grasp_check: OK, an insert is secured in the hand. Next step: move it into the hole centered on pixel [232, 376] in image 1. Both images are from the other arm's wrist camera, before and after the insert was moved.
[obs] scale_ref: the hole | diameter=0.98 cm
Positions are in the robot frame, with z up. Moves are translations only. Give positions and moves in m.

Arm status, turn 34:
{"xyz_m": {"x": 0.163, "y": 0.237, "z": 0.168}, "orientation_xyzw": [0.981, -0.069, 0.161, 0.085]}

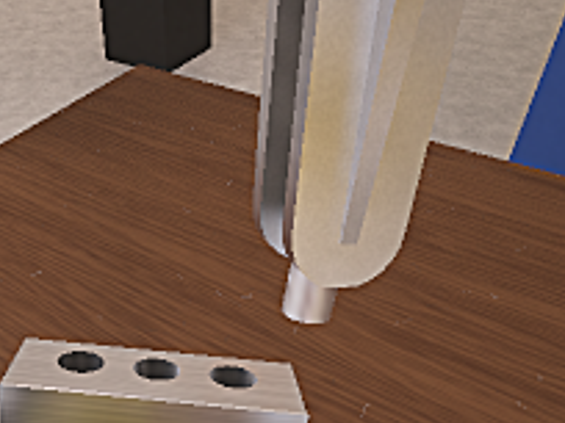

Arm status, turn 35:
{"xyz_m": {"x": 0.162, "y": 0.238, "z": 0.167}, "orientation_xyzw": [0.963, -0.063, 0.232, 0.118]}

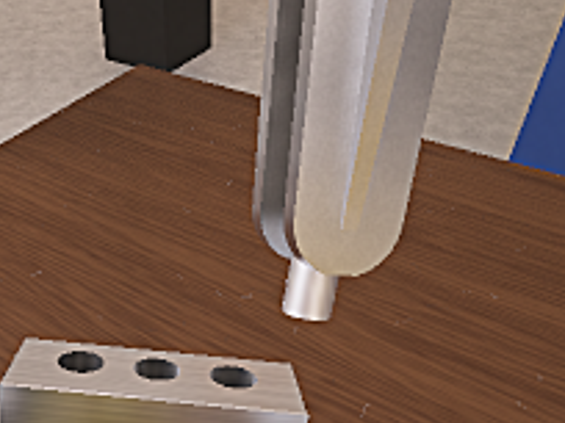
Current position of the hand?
{"x": 0.162, "y": 0.238, "z": 0.167}

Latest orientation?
[0.963, -0.063, 0.232, 0.118]
